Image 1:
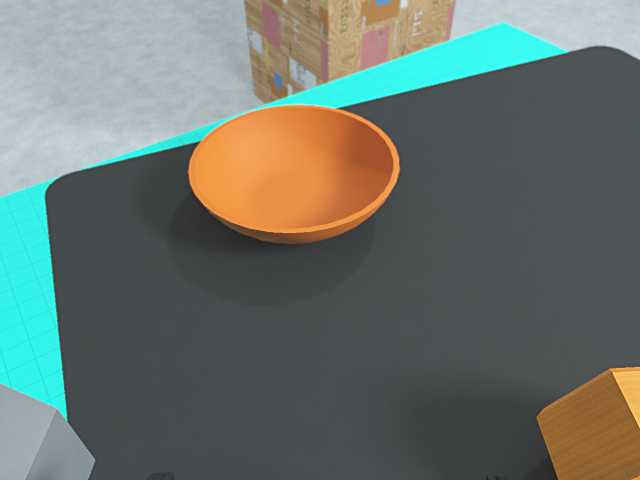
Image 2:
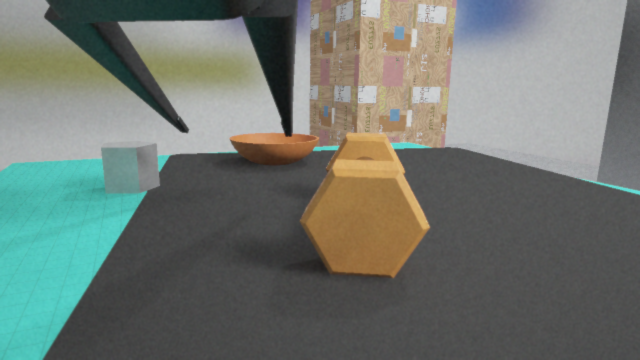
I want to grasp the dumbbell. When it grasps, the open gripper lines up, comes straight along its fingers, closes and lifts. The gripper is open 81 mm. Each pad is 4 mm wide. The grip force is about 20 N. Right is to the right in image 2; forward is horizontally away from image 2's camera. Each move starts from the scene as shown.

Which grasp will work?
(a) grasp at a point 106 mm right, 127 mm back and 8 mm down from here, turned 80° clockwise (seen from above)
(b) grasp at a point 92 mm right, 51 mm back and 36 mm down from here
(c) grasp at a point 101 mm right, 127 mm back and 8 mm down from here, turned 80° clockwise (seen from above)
(b)
